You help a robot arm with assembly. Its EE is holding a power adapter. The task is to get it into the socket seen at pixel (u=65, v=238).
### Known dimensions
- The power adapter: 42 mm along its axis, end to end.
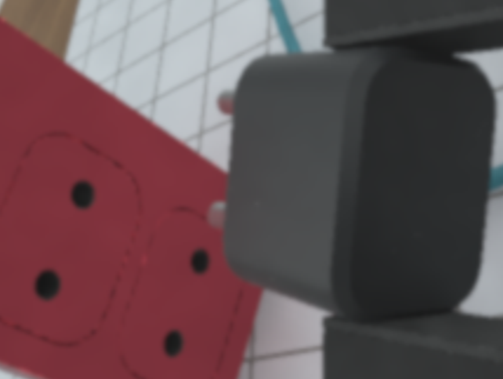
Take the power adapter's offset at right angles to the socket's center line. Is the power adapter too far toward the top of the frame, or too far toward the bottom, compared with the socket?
Too far toward the top
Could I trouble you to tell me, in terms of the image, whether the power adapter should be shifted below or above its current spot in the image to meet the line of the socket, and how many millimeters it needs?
Below, 14.2 mm
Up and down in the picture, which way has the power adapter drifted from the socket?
Up
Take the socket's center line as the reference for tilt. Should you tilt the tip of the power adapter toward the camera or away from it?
toward
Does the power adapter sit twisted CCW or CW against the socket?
It sits twisted 25° CCW.
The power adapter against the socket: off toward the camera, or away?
away
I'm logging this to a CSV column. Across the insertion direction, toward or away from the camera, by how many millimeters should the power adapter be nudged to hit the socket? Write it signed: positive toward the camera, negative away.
9.8
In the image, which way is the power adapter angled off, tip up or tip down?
Tip up
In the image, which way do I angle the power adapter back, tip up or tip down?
Tip down
